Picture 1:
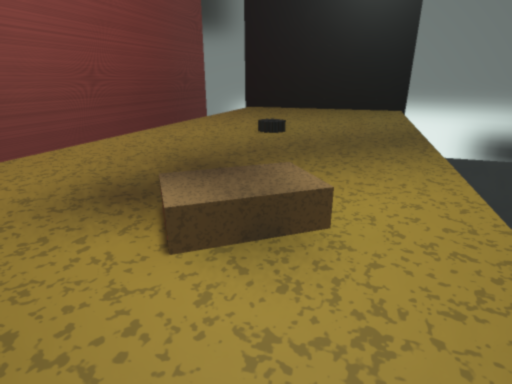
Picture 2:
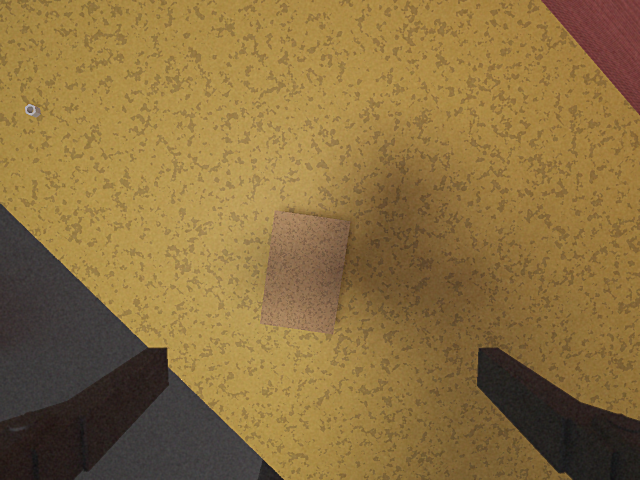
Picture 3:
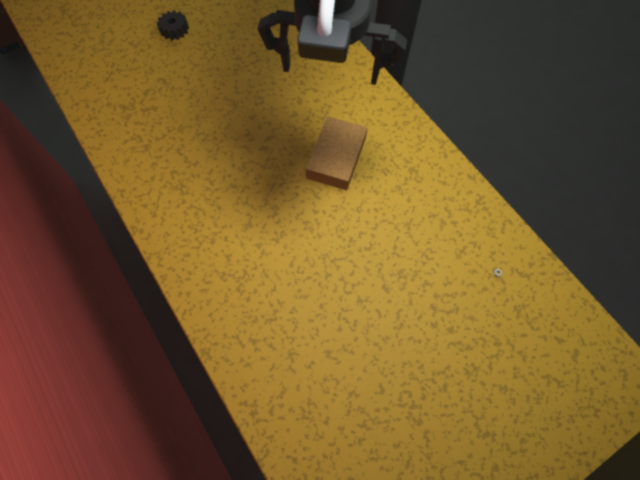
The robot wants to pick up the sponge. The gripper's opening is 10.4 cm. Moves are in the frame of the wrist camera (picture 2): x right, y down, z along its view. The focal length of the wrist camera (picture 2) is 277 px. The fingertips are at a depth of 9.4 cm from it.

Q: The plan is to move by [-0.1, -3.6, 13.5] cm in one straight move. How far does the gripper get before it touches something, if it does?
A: All the way

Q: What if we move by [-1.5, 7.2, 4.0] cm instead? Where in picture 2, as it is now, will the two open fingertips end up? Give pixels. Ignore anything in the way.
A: [182, 478] and [398, 479]

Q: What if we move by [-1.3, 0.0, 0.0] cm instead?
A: [129, 366] and [438, 366]

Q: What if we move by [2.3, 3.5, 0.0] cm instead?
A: [235, 470] and [544, 472]

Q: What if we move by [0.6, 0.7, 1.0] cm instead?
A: [198, 372] and [478, 372]
